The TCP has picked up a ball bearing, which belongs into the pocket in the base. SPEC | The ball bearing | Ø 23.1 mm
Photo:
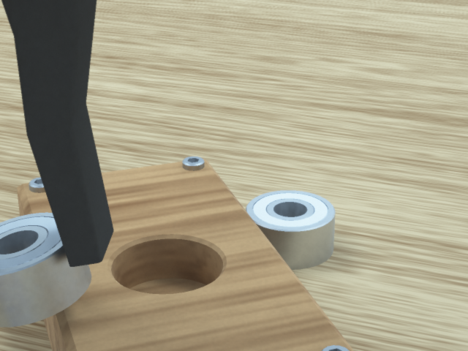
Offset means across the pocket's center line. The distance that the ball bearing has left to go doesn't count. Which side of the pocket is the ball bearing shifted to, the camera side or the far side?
The camera side, 17 mm.
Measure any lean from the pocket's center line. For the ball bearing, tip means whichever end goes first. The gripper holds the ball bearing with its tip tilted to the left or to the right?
The tip is tilted to the right.
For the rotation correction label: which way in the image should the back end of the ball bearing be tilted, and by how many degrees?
Right, 12°
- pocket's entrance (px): (167, 262)
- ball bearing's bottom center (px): (33, 291)
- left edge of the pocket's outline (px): (111, 267)
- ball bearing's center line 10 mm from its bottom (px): (17, 247)
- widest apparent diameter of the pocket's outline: 112 px
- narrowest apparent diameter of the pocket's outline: 56 px
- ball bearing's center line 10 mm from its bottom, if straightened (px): (28, 246)
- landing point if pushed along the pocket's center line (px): (36, 317)
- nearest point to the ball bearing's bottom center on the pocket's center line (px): (166, 238)
